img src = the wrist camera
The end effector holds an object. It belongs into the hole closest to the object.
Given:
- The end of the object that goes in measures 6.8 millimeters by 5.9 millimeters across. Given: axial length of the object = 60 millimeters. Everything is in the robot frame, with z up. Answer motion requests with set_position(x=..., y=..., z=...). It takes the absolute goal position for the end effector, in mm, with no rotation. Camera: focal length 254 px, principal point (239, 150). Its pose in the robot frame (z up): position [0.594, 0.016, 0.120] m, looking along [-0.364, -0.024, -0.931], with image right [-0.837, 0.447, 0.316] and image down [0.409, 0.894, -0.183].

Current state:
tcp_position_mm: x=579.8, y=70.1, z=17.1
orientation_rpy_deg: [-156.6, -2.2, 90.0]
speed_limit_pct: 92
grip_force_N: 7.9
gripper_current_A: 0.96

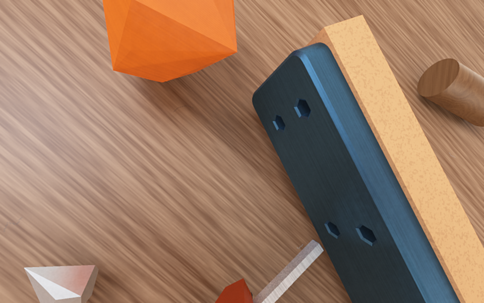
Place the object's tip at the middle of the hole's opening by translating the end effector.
set_position(x=572.4, y=66.3, z=21.3)
